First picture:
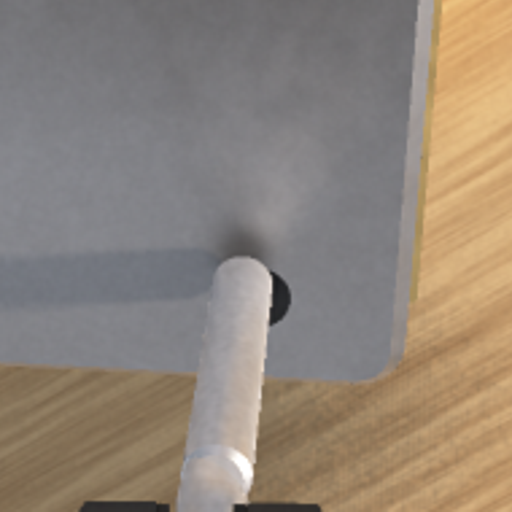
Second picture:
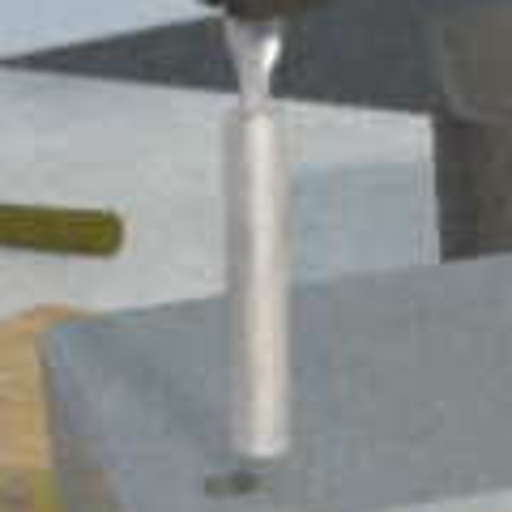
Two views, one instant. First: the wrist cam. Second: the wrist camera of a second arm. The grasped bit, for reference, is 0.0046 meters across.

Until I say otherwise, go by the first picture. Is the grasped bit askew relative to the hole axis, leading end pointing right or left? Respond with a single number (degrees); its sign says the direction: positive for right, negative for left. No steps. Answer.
+2.0
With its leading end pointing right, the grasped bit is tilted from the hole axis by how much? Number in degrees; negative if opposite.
+2.0
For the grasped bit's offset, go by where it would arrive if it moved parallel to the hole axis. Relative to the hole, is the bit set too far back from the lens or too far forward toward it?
Too far forward toward the lens, 3 mm.
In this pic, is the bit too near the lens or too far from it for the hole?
Too near
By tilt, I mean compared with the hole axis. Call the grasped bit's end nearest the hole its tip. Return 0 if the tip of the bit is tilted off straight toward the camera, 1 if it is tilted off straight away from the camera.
1
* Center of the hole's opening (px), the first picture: (255, 298)
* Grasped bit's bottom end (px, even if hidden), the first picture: (242, 281)
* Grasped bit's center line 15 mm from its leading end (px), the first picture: (228, 386)
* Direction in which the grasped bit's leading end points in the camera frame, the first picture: [0.05, -0.23, 0.97]
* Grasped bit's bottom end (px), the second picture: (259, 453)
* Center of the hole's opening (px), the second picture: (231, 483)
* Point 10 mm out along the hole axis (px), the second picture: (218, 358)
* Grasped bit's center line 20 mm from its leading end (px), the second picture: (255, 193)
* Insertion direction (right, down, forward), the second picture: [0.08, 0.94, 0.34]
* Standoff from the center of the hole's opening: 2 mm
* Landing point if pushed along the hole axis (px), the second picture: (261, 474)
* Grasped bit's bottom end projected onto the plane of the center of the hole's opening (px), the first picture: (243, 268)
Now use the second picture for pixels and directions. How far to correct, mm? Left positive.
2 mm
